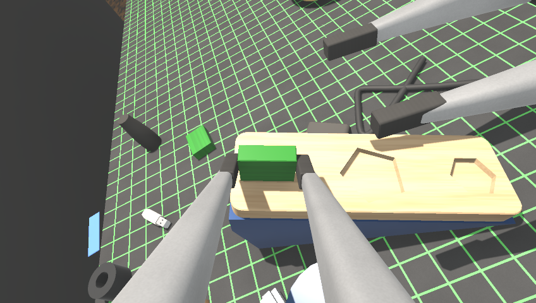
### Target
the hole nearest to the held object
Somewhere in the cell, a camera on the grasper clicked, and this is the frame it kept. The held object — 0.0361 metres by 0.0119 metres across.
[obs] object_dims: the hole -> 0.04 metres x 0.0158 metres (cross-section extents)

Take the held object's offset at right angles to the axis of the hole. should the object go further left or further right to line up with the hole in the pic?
further right
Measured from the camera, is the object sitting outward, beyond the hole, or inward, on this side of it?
Inward
